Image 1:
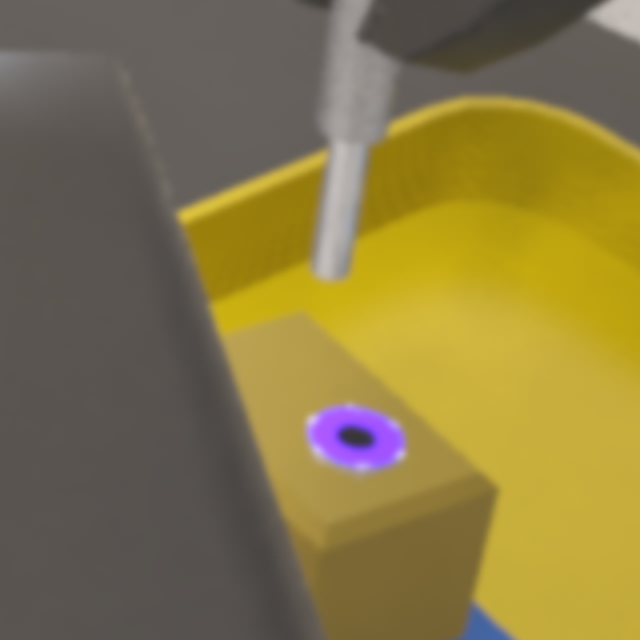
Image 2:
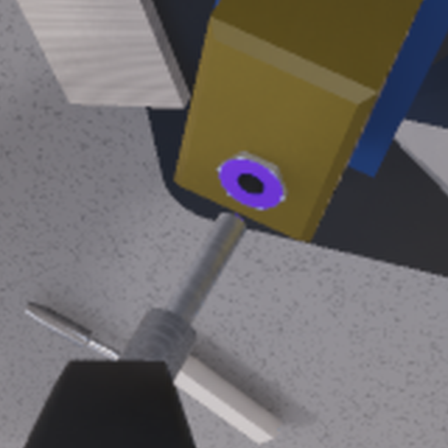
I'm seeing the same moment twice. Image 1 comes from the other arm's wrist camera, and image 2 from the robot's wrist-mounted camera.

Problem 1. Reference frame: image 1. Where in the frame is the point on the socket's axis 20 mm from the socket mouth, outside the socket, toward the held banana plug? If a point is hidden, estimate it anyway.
[388, 275]
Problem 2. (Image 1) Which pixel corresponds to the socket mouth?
[356, 437]
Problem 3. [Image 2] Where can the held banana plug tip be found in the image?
[234, 220]
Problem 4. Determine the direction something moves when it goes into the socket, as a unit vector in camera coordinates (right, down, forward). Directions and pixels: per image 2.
[0.41, -0.82, 0.39]
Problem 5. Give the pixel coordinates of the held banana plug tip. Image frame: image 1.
[329, 272]
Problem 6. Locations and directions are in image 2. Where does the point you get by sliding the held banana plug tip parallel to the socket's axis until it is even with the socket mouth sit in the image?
[274, 144]
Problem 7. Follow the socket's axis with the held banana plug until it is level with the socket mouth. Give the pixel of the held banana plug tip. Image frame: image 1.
[309, 381]
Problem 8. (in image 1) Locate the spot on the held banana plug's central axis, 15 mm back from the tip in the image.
[348, 149]
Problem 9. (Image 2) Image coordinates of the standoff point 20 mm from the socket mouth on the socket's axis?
[194, 292]
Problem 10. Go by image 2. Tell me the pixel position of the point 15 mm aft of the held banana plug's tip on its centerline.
[182, 308]
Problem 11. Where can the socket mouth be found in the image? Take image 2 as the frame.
[251, 184]
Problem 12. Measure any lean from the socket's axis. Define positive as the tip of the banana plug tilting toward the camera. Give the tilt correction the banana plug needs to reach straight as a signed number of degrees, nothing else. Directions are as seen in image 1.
2
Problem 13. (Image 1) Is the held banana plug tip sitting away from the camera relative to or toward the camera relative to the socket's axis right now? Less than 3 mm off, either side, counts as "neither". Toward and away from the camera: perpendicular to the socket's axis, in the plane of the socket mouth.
away
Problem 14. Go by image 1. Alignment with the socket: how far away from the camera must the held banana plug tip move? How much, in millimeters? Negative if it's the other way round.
-8.0
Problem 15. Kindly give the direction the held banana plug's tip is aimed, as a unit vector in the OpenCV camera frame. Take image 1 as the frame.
[-0.08, 0.79, 0.61]
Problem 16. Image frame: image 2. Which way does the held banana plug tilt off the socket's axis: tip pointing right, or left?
right
